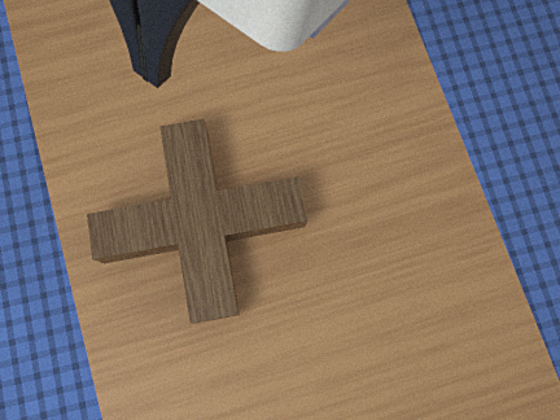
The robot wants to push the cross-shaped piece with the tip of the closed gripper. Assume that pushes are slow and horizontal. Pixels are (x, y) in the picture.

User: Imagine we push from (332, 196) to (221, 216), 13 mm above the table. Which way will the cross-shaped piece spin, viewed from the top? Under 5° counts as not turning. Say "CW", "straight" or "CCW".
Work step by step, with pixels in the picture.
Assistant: In the picture, it goes mostly left.
The center of mass is at (199, 220).
The push's line passes through the center of mass.
Pushing left, through the center of mass, slides it with almost no turn.
Answer: straight
